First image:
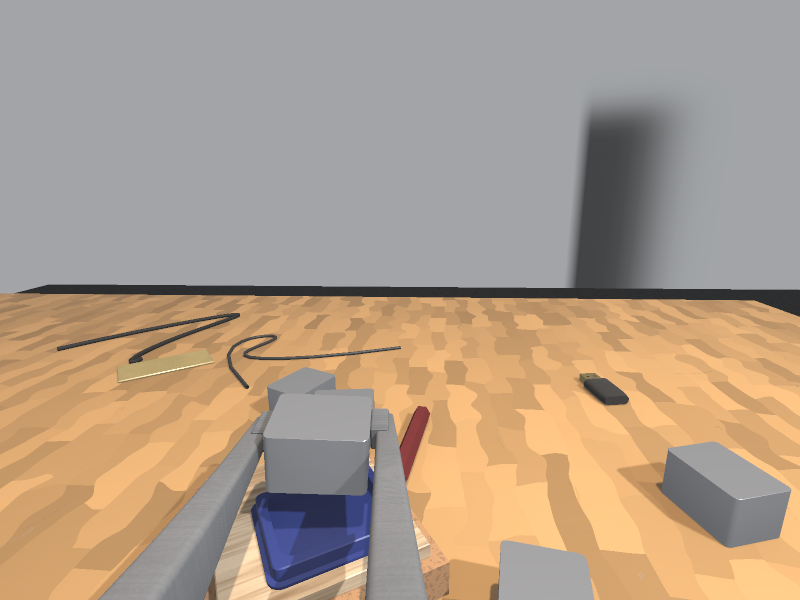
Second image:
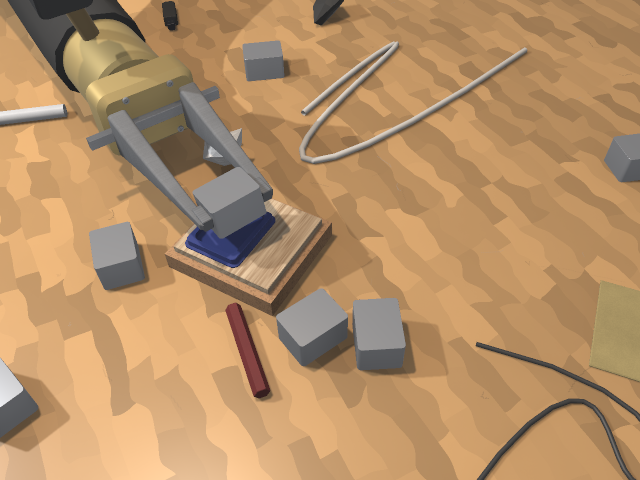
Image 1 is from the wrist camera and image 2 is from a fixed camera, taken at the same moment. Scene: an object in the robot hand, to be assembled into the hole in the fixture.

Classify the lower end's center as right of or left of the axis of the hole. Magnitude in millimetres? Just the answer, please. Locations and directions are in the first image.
Left, 1.4 mm
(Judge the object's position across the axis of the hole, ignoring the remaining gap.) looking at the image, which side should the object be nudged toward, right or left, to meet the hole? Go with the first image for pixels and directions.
right
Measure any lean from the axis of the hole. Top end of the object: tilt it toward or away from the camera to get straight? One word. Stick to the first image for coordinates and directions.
away
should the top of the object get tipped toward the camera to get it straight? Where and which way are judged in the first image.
no
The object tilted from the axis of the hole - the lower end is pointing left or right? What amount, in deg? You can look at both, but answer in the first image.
Left, 3°
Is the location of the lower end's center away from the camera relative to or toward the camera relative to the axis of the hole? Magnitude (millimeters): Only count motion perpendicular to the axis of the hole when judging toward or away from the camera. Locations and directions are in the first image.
Away, 5.4 mm
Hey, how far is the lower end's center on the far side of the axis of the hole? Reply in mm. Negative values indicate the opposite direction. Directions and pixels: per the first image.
5.4
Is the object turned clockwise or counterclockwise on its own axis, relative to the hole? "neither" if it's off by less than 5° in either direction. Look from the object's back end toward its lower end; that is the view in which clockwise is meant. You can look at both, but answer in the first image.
Clockwise
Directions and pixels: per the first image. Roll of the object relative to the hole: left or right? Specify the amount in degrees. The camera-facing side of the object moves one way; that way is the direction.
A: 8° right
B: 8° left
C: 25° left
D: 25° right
C
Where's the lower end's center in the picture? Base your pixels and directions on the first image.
[321, 466]
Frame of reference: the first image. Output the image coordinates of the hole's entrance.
[327, 507]
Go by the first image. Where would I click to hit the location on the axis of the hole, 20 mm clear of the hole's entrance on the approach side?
[324, 460]
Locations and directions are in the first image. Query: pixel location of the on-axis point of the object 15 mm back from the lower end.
[321, 433]
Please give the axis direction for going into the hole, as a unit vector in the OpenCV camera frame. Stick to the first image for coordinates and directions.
[0.01, 0.97, 0.25]
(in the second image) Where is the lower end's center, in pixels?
[234, 214]
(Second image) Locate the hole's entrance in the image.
[229, 226]
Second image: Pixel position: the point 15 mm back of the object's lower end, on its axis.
[228, 198]
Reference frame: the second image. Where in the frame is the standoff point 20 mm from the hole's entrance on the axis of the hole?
[225, 205]
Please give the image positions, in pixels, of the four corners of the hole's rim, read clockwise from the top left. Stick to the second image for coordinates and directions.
[227, 199], [266, 215], [232, 255], [192, 237]
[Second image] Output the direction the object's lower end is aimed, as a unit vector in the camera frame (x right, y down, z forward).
[0.13, 0.67, 0.73]
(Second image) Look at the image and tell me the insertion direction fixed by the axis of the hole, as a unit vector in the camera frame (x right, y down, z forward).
[0.02, 0.66, 0.75]
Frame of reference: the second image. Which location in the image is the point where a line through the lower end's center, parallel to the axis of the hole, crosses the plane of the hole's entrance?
[236, 229]
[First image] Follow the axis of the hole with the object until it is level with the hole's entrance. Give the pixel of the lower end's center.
[323, 498]
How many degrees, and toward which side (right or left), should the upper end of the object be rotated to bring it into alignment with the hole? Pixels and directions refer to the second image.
6° to the right
